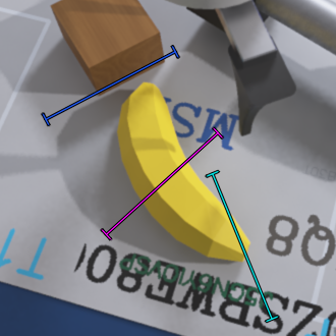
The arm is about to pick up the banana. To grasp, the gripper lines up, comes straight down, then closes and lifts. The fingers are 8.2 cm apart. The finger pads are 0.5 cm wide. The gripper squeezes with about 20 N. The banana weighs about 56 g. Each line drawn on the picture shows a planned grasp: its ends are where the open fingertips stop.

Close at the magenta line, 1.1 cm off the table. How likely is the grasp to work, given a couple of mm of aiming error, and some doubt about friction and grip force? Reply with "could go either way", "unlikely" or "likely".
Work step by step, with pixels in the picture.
Open fingertips: (106, 234) and (217, 132)
Way in: clear.
The fingers overlap it by 1.6 cm from their tips.
Width at the pads: 3.3 cm
Once gripped, the pads press on it about 15° from head-on.
Weight: about 56 g
Center of mass: (168, 172), 0.1 cm horizontally from the middle of where it's gripped
The pads can hold that.
Answer: likely
